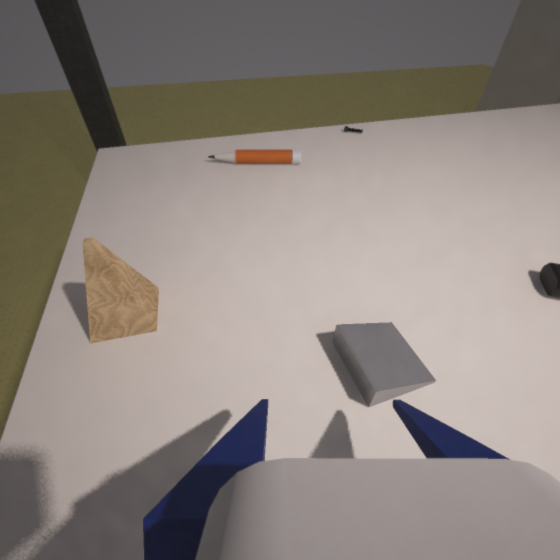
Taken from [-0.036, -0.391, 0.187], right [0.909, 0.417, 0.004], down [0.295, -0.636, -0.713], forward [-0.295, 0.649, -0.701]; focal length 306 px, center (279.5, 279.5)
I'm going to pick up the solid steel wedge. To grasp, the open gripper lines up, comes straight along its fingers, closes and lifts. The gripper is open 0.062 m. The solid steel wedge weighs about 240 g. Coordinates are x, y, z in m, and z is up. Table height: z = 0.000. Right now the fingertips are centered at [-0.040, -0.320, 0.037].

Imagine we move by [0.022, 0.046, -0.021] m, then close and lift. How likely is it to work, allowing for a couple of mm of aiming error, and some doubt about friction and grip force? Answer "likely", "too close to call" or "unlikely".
unlikely

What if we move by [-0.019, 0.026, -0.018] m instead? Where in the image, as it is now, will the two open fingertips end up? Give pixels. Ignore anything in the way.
[260, 364] and [361, 364]

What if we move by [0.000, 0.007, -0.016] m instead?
[275, 404] and [388, 404]

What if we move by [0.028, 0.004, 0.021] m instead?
[329, 399] and [472, 399]
